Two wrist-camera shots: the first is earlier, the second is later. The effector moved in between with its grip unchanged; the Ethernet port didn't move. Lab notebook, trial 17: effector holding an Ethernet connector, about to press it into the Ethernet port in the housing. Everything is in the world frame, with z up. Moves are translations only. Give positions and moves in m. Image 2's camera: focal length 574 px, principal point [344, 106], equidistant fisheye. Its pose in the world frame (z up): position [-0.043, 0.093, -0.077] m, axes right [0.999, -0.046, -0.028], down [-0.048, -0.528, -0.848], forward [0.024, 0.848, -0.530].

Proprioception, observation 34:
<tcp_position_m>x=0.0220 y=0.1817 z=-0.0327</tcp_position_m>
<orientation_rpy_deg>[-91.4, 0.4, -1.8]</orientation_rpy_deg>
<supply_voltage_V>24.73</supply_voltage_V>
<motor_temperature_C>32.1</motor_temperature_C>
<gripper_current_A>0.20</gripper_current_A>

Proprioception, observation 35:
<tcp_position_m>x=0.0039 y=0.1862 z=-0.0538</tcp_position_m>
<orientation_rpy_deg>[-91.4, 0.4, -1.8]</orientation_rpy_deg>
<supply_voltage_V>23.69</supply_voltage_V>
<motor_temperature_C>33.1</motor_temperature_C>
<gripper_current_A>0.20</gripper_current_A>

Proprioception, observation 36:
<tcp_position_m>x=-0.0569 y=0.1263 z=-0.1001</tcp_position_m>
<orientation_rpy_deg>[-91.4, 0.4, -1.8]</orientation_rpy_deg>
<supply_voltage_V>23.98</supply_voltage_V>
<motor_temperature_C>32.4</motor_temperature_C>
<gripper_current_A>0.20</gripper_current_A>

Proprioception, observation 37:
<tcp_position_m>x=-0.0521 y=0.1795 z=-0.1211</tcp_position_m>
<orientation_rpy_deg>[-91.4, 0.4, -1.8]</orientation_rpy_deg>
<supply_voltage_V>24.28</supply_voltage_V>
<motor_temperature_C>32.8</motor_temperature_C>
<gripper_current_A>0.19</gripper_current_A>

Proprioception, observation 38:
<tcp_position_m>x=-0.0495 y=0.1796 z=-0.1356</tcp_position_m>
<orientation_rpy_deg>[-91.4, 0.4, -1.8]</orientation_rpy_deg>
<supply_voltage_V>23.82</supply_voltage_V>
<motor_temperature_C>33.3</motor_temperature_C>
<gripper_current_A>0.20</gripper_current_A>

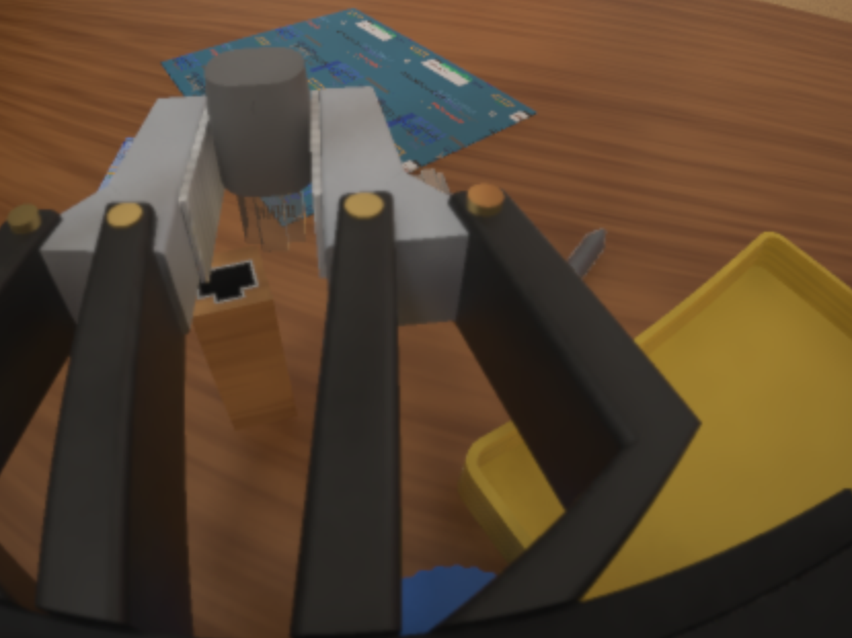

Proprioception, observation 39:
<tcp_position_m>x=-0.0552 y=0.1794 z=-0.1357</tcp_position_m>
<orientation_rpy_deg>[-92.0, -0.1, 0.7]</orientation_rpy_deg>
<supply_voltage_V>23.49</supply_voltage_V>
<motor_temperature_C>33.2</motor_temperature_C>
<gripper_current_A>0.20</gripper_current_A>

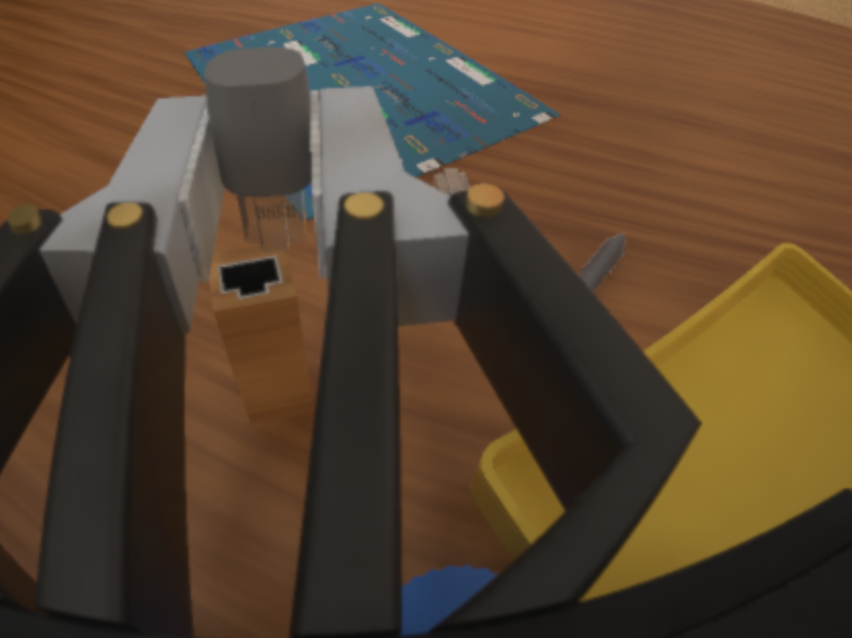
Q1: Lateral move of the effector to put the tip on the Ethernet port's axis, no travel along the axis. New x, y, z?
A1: x=-0.0624 y=0.1796 z=-0.1357
